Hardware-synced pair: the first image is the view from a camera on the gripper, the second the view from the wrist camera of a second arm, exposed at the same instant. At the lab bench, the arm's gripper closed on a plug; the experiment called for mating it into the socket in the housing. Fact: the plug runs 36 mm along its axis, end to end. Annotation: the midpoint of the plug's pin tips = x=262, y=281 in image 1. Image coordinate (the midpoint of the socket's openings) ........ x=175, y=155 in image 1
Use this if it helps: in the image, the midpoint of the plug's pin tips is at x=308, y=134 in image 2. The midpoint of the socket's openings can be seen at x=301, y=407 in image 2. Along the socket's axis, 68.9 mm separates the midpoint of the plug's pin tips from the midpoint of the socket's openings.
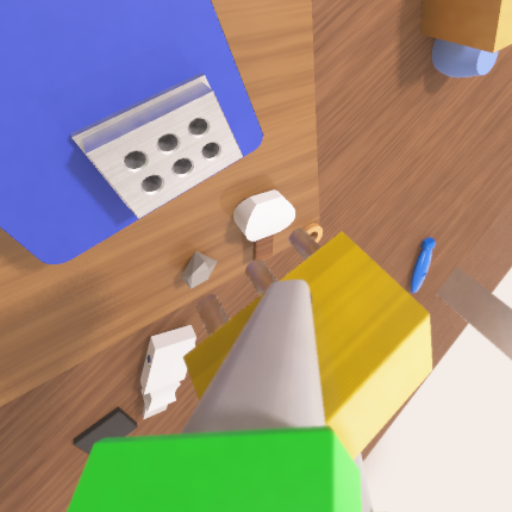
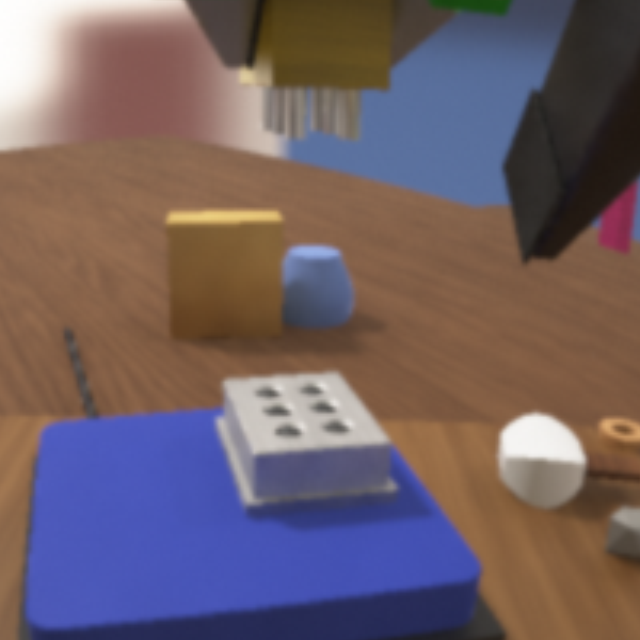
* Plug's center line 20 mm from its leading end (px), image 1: x=309, y=348
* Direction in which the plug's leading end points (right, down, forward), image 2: [0.00, 0.87, 0.49]
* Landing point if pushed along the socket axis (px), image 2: x=301, y=407
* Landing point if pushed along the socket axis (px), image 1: x=175, y=155
